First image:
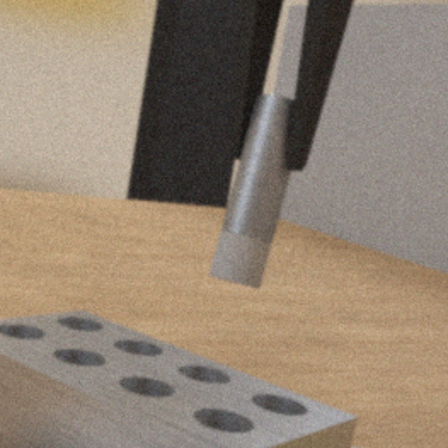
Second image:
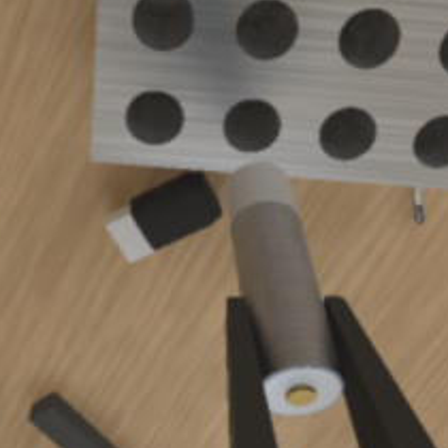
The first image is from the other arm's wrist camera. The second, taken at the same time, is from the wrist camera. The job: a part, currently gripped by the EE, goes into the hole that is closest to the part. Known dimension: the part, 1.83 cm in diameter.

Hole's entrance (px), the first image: (204, 374)
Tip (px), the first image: (234, 282)
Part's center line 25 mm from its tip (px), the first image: (252, 213)
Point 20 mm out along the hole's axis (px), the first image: (214, 320)
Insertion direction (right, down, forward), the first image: [-0.15, 0.97, 0.20]
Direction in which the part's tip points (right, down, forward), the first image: [-0.26, 0.97, 0.01]
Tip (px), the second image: (256, 187)
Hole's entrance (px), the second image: (251, 126)
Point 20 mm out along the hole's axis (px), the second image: (260, 151)
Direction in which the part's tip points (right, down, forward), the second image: [-0.04, -0.62, 0.78]
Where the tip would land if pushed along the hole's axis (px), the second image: (243, 139)
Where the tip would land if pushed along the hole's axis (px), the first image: (217, 374)
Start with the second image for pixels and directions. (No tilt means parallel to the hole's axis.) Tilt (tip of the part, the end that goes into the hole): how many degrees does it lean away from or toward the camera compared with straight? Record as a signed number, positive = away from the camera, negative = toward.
-12°
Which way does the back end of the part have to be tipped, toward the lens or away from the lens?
Toward the lens
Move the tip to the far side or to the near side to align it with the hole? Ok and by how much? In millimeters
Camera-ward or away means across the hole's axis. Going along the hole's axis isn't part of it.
3.5 mm to the near side
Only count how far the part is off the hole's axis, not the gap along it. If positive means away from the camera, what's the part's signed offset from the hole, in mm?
+3.5 mm
